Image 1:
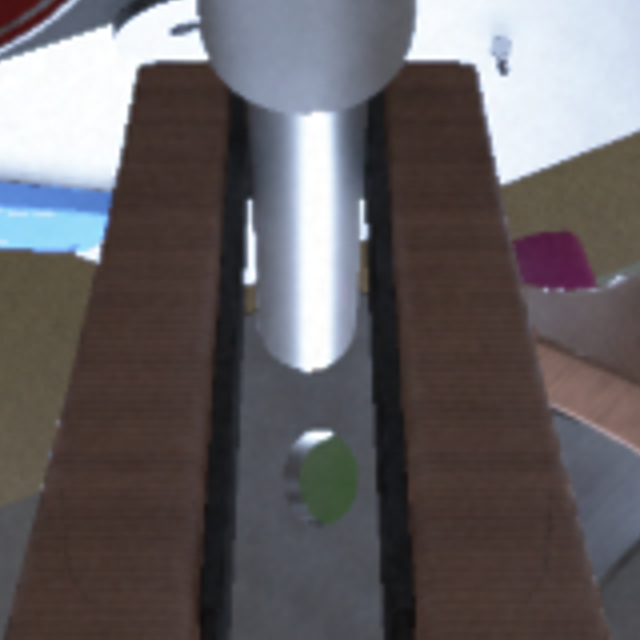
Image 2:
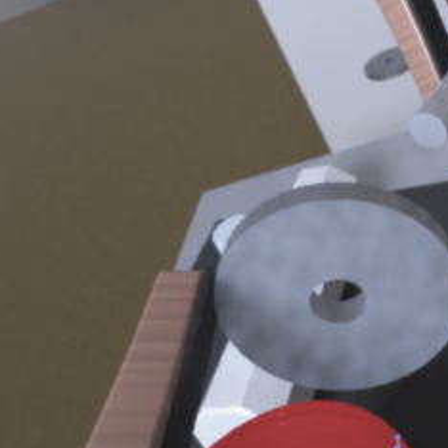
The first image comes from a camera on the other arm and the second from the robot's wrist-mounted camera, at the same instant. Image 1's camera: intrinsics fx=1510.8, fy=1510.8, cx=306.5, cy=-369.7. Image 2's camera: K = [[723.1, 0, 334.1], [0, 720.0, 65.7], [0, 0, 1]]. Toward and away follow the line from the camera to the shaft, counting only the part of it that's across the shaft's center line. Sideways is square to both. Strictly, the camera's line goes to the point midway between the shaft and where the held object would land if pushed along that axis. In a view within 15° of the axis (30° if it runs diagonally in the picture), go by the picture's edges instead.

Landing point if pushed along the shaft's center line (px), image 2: (437, 135)
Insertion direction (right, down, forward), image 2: [0.45, -0.41, 0.79]
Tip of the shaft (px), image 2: (428, 130)
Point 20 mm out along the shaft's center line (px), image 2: (387, 186)
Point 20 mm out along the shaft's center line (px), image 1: (307, 410)
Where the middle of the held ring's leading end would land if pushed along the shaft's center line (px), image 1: (323, 295)
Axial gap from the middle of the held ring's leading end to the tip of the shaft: 43.4 mm
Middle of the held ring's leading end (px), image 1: (320, 477)
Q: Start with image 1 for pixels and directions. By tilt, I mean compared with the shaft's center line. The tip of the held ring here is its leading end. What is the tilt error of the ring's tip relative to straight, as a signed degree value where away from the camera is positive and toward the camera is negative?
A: -14°
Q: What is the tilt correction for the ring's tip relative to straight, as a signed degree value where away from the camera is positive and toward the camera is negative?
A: +14°
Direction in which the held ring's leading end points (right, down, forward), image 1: [-0.38, -0.49, -0.79]
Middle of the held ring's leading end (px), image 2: (338, 280)
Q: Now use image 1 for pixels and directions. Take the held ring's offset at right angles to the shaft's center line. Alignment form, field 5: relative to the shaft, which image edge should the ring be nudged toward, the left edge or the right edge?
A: Left edge
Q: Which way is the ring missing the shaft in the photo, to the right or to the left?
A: It's missing it to the right.
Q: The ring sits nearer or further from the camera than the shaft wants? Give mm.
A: Further, 1.7 mm.
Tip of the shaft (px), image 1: (307, 317)
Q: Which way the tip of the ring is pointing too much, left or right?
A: It points too much to the left.
